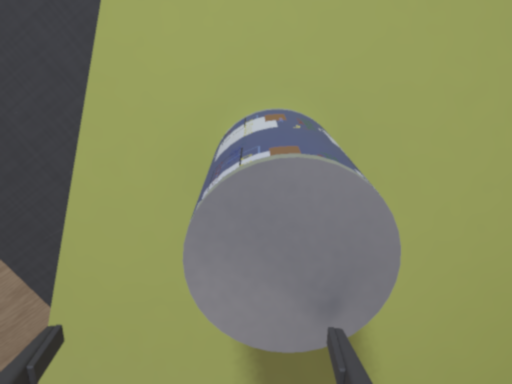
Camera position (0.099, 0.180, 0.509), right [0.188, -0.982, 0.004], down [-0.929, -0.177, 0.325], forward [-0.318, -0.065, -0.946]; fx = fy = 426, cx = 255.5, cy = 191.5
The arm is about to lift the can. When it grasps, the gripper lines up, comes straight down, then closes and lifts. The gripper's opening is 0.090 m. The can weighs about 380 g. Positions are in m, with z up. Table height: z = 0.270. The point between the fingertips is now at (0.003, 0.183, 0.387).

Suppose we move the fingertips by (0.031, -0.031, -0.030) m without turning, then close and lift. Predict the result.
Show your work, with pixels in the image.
Open fingertips: (180, 231) and (411, 234)
Their height above the table: 0.087 m
Way in: clear.
The fingers overlap it by 0.023 m from their tips.
Width at the pads: 0.073 m
Once gripped, the pads press on it head-on.
Weight: about 380 g
Center of mass: (281, 205), 0.001 m horizontally from the middle of where it's gripped
The pads can hold that.
Answer: It's held firmly, and lifts cleanly.

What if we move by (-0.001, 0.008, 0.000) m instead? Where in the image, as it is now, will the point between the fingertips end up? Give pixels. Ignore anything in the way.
(171, 332)
